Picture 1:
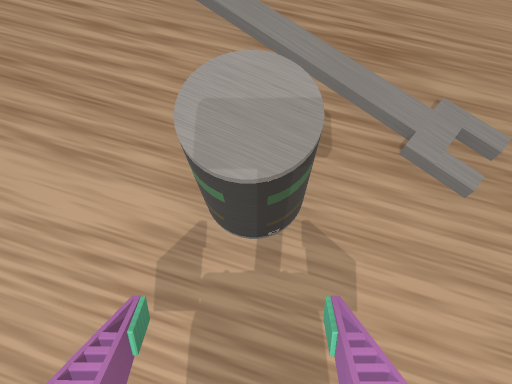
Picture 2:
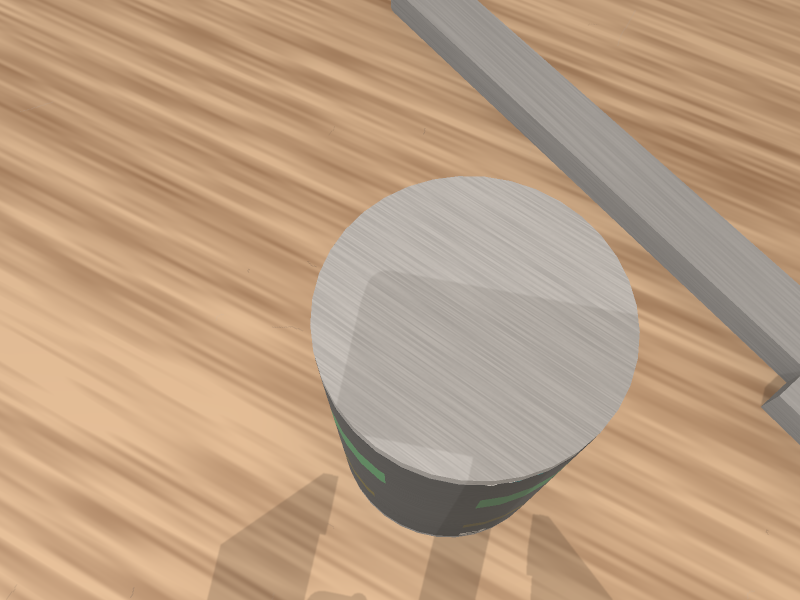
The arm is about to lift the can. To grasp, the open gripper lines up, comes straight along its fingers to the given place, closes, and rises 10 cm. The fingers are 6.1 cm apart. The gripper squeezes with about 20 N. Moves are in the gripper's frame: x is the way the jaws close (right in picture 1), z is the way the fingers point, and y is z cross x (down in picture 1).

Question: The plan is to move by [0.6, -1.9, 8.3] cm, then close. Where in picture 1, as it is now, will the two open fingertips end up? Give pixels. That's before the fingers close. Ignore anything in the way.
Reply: [196, 159] and [316, 158]

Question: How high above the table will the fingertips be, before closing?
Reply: 9.4 cm

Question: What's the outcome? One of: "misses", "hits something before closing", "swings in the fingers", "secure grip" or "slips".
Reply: hits something before closing

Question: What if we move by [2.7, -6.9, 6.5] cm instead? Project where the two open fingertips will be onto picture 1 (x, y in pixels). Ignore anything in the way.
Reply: [230, 64] and [381, 62]

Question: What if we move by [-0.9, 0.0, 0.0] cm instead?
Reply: [123, 307] and [298, 307]
